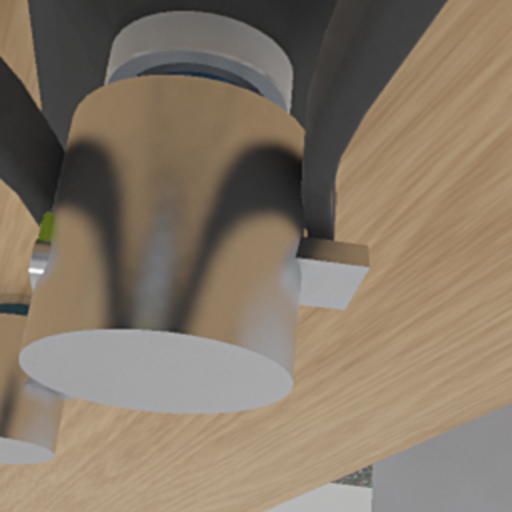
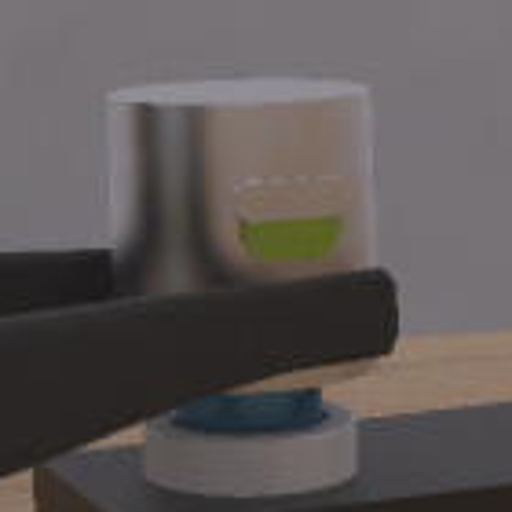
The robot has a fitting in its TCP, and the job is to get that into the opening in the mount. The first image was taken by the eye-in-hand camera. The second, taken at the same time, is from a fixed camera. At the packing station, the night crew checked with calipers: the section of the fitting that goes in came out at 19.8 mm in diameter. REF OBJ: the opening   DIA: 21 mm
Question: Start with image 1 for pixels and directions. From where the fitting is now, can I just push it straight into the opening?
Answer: Yes. It's lined up and straight, so push it straight in.
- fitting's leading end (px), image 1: [199, 107]
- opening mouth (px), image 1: [198, 105]
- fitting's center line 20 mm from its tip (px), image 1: [182, 220]
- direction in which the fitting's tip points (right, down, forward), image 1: [0.03, -0.87, 0.49]
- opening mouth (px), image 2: [249, 417]
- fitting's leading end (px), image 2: [249, 415]
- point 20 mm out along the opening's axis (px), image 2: [243, 267]
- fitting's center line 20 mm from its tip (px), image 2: [244, 265]
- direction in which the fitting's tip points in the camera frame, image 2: [0.03, 1.00, -0.06]
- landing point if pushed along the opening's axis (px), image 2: [249, 416]
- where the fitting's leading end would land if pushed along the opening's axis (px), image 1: [199, 106]
